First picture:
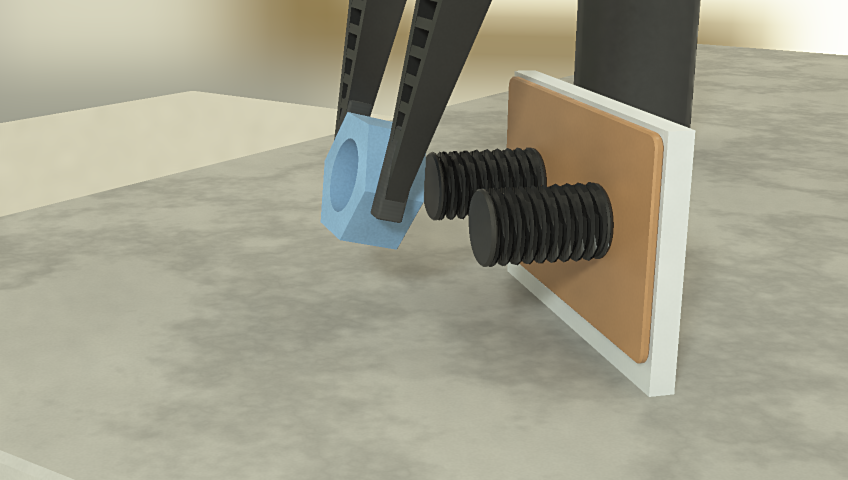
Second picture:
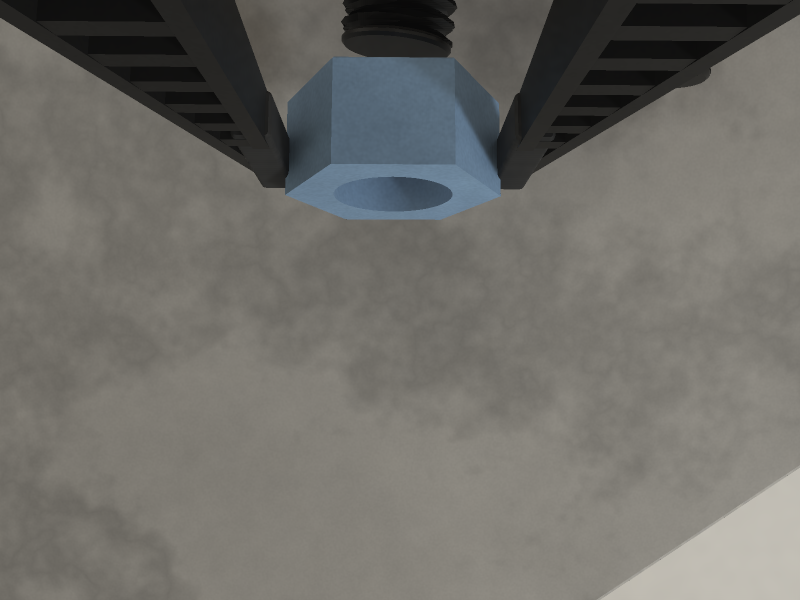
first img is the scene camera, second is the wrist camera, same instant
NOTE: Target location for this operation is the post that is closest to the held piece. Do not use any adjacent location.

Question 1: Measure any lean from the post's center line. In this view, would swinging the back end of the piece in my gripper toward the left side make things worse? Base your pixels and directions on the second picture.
No
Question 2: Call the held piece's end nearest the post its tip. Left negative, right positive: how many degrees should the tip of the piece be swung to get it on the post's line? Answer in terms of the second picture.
5.2°
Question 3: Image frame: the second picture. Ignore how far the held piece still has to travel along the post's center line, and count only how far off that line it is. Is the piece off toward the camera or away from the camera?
toward the camera
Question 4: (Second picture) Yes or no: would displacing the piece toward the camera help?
No
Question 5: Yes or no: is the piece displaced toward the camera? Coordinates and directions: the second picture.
Yes
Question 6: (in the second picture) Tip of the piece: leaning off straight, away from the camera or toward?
Away
